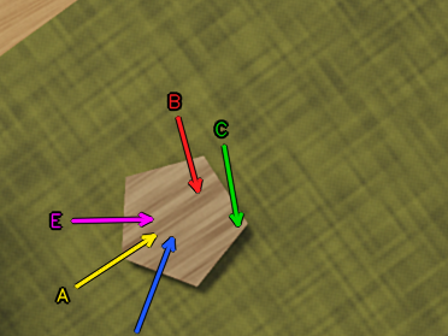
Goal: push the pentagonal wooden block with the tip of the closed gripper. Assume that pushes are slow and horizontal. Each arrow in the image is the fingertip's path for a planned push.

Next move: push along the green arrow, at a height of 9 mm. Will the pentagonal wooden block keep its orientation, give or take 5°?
No.
